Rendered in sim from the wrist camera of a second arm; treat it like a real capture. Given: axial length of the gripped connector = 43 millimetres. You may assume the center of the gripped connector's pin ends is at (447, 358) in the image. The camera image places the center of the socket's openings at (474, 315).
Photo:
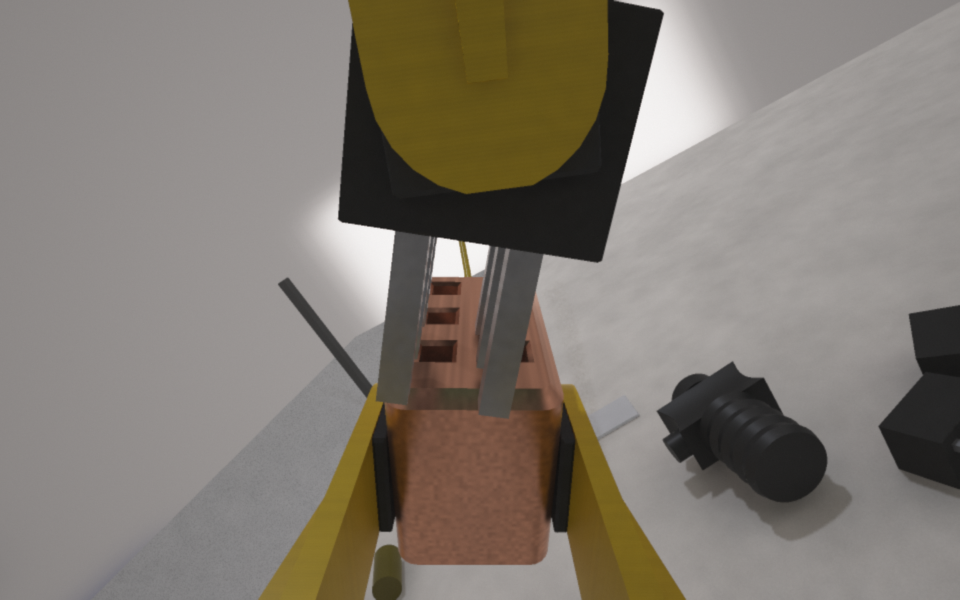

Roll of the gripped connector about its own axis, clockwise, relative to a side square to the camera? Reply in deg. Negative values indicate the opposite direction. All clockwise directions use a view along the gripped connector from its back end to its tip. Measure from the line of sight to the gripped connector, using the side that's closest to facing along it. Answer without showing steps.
-2

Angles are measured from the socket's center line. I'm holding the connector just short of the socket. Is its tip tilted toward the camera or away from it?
Toward the camera.

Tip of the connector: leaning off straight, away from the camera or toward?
Toward

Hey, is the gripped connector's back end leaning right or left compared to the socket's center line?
Right

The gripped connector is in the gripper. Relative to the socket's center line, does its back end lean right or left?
Right

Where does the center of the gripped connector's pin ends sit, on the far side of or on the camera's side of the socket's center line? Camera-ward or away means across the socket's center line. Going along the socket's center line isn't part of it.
Camera's side

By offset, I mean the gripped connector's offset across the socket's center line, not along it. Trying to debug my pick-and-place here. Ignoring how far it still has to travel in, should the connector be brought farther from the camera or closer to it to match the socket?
Farther

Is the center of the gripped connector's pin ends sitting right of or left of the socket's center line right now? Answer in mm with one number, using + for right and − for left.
-4.3

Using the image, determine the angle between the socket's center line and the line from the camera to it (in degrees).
62°

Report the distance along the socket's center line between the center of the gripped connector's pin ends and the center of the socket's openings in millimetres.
3.1 mm
